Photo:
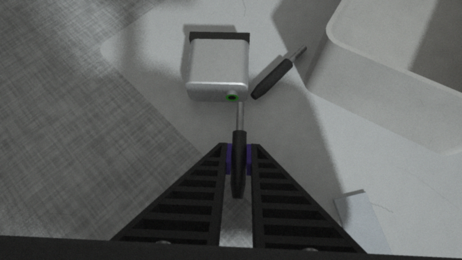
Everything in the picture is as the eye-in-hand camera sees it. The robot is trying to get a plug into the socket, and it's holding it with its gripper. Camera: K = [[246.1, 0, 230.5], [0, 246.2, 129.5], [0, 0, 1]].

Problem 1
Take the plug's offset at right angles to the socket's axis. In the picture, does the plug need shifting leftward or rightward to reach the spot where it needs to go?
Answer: It needs shifting leftward.

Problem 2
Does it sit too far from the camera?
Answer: No.
